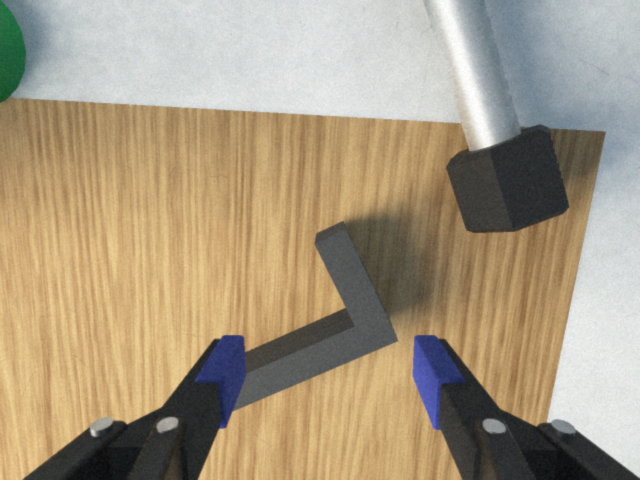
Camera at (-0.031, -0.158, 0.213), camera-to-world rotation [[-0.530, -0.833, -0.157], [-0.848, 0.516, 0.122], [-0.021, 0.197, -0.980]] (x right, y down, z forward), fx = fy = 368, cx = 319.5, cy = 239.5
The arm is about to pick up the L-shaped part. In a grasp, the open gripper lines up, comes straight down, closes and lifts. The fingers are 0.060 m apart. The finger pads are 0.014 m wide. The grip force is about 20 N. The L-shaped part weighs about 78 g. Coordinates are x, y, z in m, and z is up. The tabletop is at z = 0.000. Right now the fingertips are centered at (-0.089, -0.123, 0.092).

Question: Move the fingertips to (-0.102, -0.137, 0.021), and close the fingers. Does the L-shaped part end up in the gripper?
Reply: Yes
